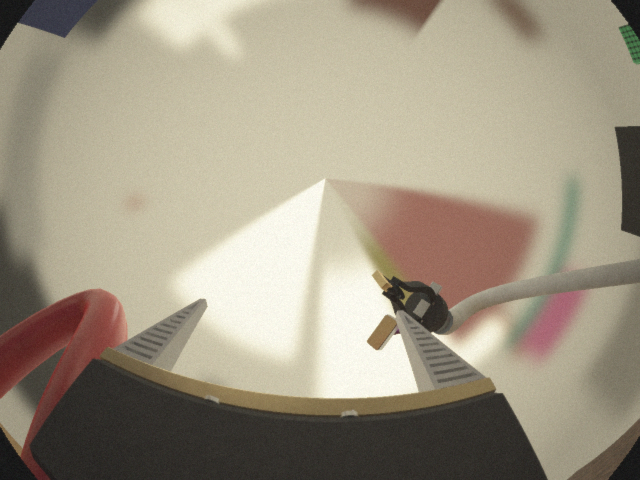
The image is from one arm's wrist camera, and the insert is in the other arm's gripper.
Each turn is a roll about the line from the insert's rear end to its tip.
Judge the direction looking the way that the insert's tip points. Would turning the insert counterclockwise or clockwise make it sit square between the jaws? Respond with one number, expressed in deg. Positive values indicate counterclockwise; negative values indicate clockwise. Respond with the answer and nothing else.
-15.9
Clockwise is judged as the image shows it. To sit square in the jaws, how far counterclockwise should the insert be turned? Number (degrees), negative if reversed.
15.9
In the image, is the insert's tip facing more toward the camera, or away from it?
Toward
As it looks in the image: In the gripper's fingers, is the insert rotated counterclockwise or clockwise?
Clockwise
